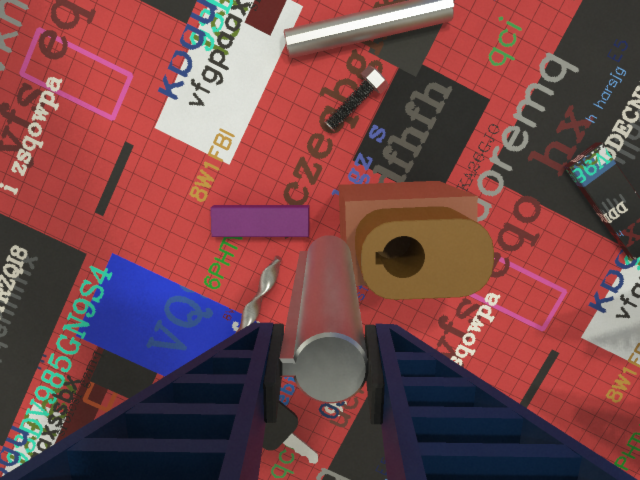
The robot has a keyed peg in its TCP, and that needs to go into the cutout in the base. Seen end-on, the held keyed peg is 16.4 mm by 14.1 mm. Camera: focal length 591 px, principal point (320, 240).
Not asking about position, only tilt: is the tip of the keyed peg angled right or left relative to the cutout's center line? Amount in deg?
1 deg right

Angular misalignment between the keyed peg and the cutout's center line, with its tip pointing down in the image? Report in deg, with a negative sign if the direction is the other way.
-3

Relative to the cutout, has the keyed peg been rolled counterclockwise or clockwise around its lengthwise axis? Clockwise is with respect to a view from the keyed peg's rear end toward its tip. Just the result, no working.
clockwise

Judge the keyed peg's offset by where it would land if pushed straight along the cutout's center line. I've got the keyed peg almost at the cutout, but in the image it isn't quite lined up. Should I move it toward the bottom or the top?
bottom

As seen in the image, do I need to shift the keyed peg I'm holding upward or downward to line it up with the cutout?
downward
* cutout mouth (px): (403, 257)
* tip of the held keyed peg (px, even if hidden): (328, 256)
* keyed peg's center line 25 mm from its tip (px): (329, 278)
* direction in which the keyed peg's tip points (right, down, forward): [0.01, -0.22, 0.98]
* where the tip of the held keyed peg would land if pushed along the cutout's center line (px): (328, 246)
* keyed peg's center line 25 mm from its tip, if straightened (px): (330, 274)
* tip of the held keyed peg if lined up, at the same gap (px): (410, 267)
